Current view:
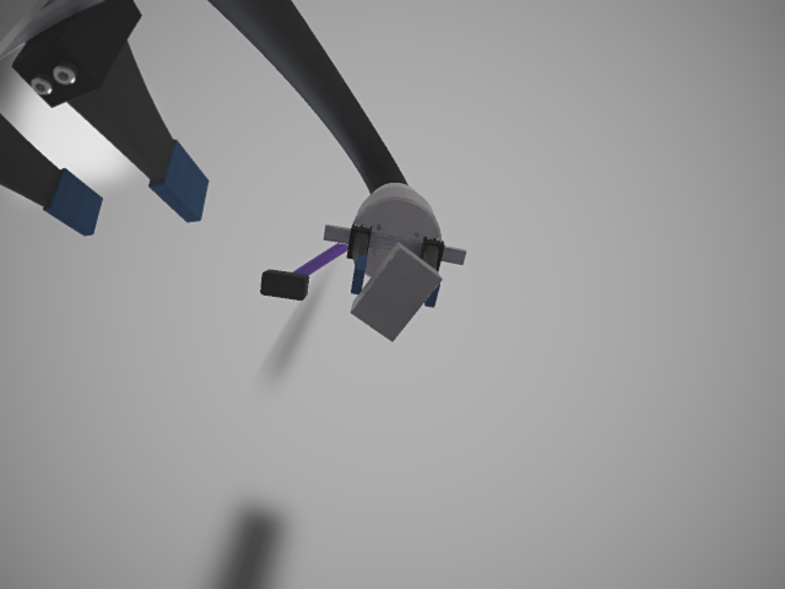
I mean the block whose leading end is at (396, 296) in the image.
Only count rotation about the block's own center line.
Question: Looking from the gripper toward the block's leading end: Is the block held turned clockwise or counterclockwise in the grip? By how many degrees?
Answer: counterclockwise, 27°
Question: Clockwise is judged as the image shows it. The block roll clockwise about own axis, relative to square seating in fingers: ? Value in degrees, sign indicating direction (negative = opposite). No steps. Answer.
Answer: 27
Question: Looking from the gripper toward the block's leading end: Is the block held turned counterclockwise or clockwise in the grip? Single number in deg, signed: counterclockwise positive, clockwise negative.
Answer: 27
